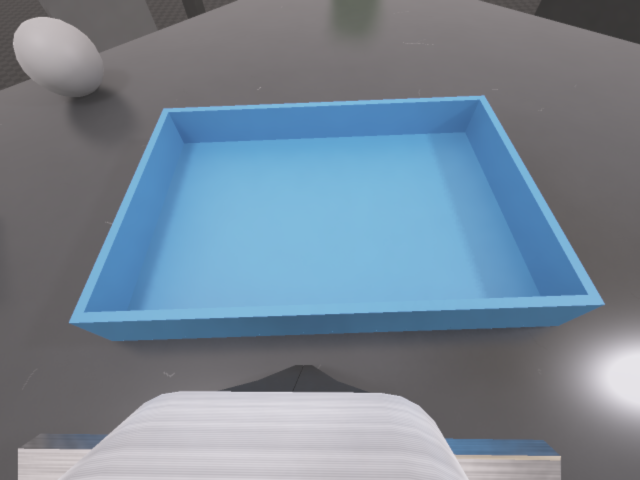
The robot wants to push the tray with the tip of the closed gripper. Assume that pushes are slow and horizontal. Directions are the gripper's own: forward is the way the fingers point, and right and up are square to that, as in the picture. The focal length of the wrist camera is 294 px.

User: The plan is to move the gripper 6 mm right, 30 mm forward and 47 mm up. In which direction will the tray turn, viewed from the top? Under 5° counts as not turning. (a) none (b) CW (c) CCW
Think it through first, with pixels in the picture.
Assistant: The push goes from [304, 374] to [321, 253].
In the picture, it goes mostly up.
The center of mass is at [327, 206].
The push's line passes through the center of mass.
Pushing up, through the center of mass, slides it with almost no turn.
Answer: a
